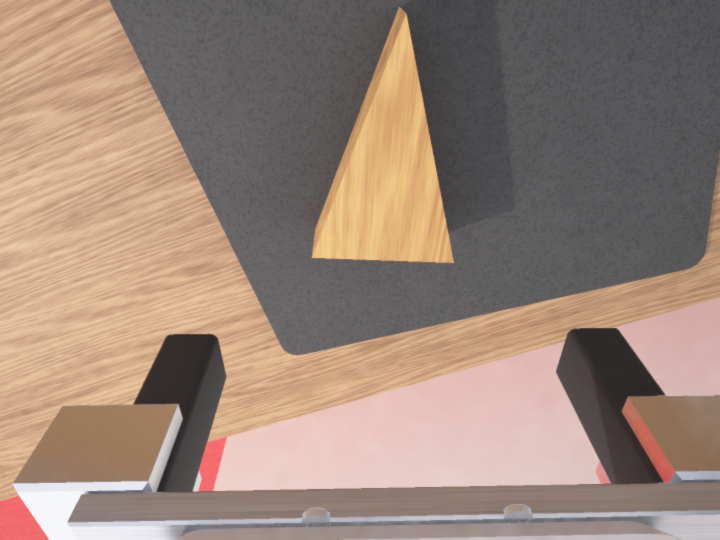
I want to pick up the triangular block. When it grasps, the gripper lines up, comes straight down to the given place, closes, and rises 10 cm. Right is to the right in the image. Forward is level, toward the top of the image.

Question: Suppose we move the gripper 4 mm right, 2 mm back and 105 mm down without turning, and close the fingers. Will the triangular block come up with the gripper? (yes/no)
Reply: no

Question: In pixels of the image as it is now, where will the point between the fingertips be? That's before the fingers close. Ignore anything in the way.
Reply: [384, 199]

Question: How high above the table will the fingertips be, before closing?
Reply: 41 mm

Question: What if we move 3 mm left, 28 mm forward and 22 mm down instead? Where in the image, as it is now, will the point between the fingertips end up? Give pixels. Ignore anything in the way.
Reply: [379, 226]

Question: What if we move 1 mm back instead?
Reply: [392, 358]
